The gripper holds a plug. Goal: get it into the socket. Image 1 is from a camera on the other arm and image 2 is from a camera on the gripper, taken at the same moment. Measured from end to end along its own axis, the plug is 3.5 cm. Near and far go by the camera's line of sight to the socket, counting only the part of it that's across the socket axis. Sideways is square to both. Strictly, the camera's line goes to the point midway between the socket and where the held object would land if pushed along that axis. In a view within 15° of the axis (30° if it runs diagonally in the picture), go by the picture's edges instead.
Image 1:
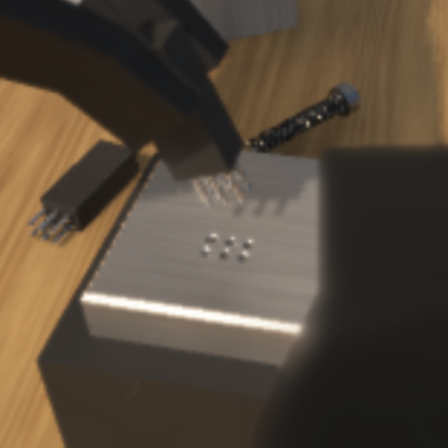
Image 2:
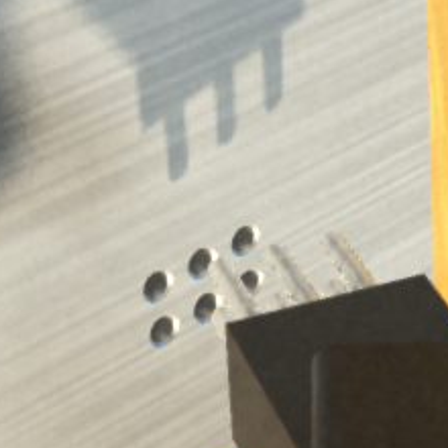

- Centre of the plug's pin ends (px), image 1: [228, 196]
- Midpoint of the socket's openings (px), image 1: [227, 248]
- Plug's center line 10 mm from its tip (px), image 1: [205, 154]
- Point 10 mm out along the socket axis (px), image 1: [221, 207]
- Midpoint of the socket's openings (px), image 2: [205, 285]
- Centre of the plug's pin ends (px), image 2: [277, 277]
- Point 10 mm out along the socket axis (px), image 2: [306, 353]
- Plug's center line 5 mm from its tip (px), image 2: [307, 325]
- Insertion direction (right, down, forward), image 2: [-0.66, -0.38, 0.65]
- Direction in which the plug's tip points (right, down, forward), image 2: [-0.37, -0.50, 0.78]
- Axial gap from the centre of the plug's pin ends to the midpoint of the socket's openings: 8 mm
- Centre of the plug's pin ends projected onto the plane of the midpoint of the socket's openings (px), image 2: [192, 223]
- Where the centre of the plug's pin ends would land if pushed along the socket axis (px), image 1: [232, 229]
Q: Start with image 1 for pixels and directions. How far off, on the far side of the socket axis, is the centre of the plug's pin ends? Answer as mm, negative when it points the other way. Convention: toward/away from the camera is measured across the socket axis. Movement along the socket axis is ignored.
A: 5
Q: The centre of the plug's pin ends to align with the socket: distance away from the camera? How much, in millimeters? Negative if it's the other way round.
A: -5
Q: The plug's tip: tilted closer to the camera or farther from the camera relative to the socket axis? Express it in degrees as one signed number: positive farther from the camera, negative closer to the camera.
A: -7
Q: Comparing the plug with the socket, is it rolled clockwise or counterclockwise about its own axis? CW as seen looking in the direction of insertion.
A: Clockwise
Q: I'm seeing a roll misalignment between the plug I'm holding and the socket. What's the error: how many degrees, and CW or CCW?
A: 2° CW
